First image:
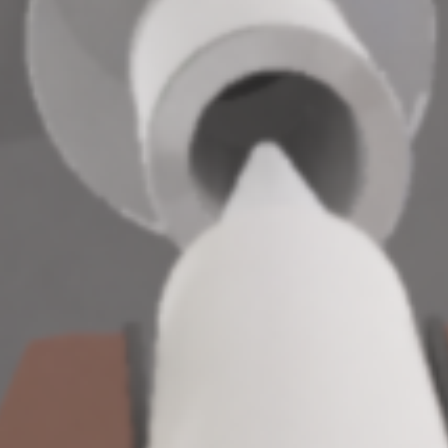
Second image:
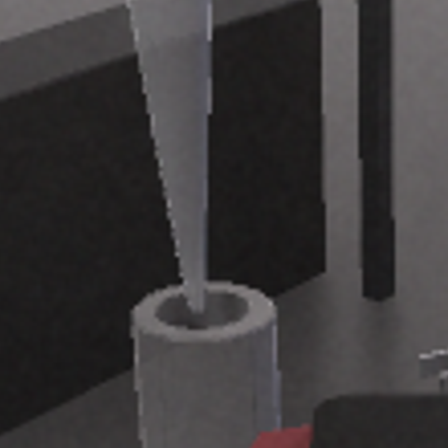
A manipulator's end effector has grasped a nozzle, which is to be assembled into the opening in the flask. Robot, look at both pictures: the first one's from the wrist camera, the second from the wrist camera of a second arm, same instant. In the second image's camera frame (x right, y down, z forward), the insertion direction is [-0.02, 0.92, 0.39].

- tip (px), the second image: (197, 308)
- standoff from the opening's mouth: 0.2 mm
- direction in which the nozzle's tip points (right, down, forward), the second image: [0.00, 0.90, 0.43]

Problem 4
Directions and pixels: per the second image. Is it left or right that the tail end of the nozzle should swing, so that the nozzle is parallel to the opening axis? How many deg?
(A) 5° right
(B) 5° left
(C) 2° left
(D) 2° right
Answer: D

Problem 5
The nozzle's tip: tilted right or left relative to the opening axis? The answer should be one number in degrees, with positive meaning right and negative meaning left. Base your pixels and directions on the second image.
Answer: +2
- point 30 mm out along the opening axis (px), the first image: (316, 258)
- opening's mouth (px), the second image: (203, 309)

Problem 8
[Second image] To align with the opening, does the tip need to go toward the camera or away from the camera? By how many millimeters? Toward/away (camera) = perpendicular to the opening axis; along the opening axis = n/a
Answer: away, 0.1 mm
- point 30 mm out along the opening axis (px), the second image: (190, 64)
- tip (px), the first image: (266, 158)

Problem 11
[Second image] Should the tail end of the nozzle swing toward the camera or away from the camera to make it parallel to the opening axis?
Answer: away

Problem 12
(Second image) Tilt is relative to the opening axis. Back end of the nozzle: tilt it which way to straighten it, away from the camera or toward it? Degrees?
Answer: Away from the camera, 2°
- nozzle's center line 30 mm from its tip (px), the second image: (175, 67)
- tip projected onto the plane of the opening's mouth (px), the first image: (266, 158)
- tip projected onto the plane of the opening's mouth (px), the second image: (197, 310)
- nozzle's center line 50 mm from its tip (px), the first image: (290, 389)
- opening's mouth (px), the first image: (277, 159)

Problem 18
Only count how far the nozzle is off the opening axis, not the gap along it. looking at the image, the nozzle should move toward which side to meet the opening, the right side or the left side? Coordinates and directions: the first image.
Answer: the right side

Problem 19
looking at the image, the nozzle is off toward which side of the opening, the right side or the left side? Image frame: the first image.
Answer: the left side

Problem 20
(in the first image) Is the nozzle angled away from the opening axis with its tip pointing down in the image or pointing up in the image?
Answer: up

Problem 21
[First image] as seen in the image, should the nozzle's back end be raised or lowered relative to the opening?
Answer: it should be raised.
